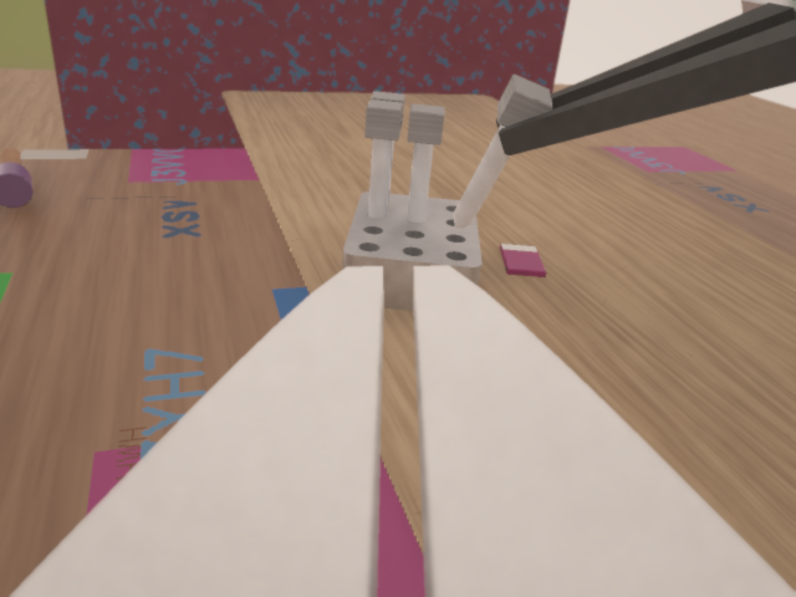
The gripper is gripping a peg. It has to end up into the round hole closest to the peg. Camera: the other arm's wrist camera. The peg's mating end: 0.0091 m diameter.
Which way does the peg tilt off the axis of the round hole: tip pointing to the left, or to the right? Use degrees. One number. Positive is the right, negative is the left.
-17.9
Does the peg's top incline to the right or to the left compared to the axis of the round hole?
right
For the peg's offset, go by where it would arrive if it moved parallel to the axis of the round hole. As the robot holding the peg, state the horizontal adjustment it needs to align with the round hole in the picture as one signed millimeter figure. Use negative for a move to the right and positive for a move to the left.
-1.2 mm
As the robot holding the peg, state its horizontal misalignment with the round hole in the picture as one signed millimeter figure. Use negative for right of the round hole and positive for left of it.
+1.2 mm
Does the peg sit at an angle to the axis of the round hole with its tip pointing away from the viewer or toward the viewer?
away
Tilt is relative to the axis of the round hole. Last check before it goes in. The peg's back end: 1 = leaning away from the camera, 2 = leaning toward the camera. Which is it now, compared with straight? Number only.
2
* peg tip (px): [457, 227]
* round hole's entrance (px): [456, 256]
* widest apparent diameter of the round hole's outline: 21 px
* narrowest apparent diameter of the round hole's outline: 9 px
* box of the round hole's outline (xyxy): [445, 251, 467, 260]
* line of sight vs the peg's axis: 58.7 degrees
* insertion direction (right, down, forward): [-0.08, 0.87, 0.48]
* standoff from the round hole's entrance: 13.4 mm
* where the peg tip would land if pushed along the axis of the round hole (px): [453, 255]
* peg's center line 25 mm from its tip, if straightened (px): [465, 171]
